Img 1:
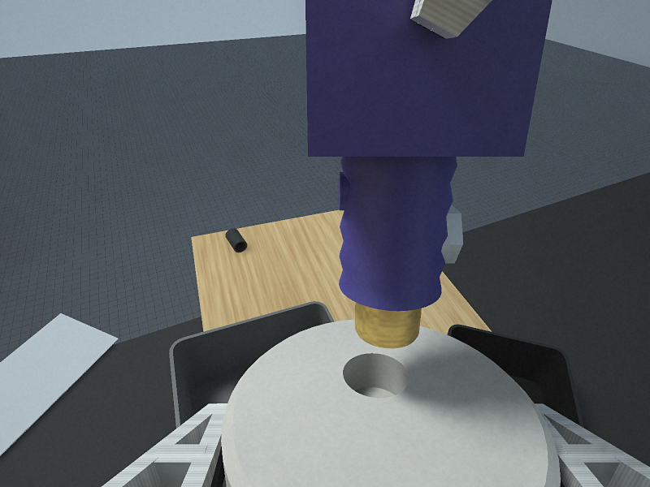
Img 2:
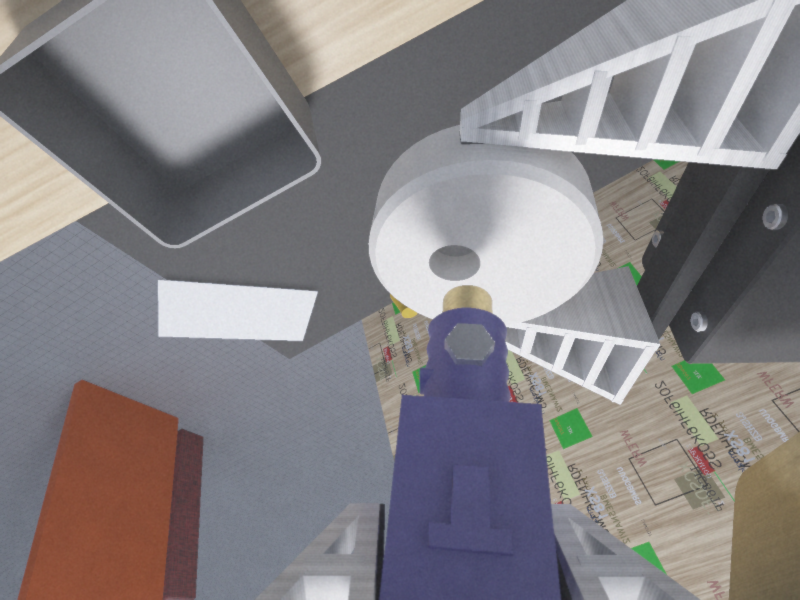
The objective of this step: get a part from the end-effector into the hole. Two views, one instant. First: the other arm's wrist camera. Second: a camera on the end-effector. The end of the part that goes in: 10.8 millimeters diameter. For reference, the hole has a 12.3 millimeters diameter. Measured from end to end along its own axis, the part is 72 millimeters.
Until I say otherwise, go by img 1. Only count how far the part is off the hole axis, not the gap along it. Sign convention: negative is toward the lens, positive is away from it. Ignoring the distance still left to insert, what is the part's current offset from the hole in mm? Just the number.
-2.9

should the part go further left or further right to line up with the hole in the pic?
further left
